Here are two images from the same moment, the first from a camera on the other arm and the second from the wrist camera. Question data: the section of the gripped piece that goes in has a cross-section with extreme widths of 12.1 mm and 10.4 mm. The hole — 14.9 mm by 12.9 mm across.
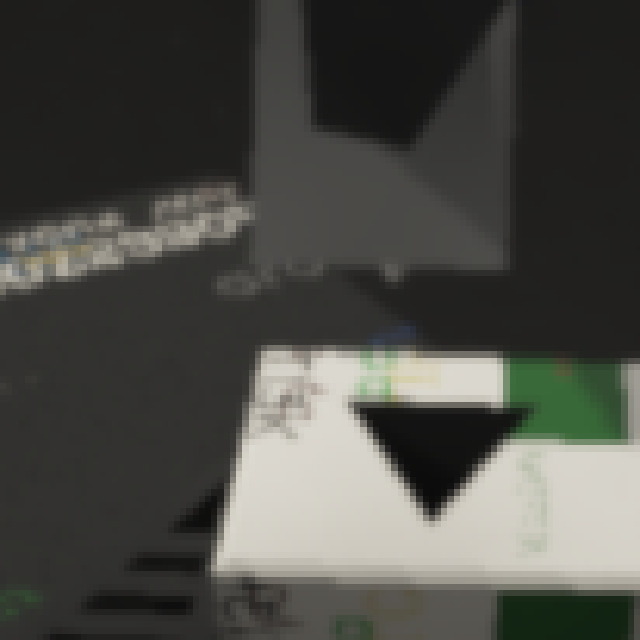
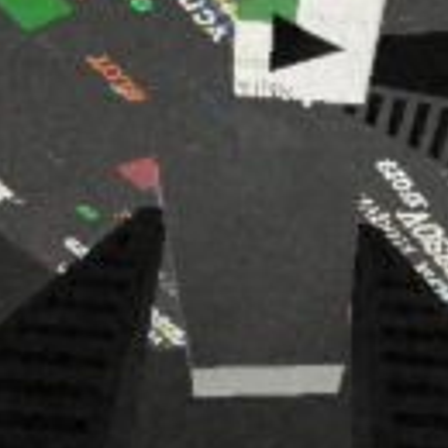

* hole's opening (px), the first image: [437, 440]
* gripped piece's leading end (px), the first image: [401, 222]
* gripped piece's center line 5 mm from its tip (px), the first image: [399, 167]
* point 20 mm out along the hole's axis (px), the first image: [439, 220]
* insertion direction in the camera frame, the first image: [-0.03, 0.81, 0.59]
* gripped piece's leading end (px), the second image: [256, 126]
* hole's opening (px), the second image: [296, 45]
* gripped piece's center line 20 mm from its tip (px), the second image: [261, 233]
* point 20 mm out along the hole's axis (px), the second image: [290, 137]
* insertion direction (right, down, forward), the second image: [0.07, -0.76, 0.65]
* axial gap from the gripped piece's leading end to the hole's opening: 15.9 mm
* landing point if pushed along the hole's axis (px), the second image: [263, 55]
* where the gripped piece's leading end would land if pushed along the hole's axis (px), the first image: [402, 390]
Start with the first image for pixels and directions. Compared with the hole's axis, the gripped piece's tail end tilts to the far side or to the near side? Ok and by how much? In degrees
6° to the near side
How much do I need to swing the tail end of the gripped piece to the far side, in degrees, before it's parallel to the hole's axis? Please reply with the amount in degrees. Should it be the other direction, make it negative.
+6
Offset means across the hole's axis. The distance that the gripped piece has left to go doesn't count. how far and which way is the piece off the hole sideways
2.7 mm left
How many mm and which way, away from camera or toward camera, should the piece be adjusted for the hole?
5.7 mm toward the camera.
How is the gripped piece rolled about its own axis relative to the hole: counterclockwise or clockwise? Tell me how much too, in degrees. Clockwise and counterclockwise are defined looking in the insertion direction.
0°
